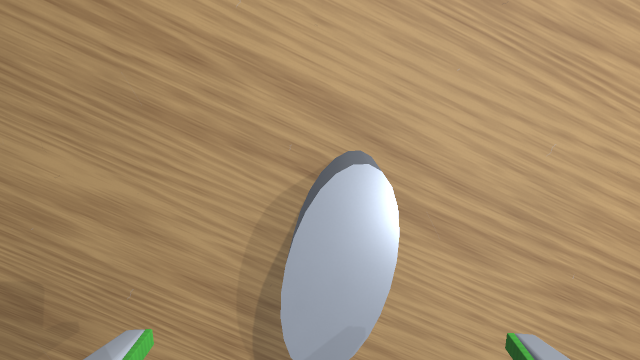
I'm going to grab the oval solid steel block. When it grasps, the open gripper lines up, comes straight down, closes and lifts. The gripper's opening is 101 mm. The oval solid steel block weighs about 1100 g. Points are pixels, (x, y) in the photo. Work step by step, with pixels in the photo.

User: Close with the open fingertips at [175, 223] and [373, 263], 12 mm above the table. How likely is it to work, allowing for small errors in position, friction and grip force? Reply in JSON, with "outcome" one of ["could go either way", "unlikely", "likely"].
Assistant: Way in: a finger hits the oval solid steel block at [381, 293].
Answer: {"outcome": "unlikely"}
